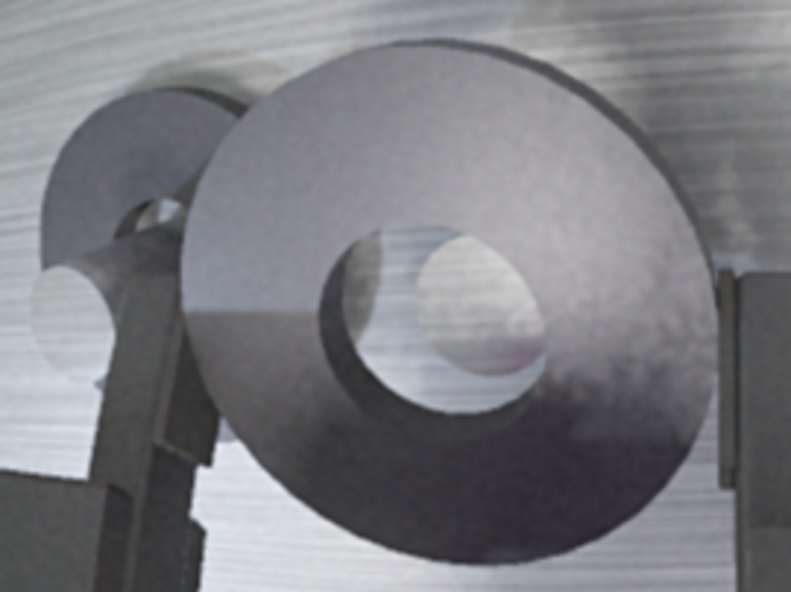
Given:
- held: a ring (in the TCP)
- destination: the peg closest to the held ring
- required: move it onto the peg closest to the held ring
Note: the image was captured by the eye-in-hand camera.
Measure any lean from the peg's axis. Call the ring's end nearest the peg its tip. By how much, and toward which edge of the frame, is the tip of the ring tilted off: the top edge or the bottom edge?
6° toward the top edge
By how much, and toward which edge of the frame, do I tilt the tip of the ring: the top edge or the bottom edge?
6° toward the bottom edge
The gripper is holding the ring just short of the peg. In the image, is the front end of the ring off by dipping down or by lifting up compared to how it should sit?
up
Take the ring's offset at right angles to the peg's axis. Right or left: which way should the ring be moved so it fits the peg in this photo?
right
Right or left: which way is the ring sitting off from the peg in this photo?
left
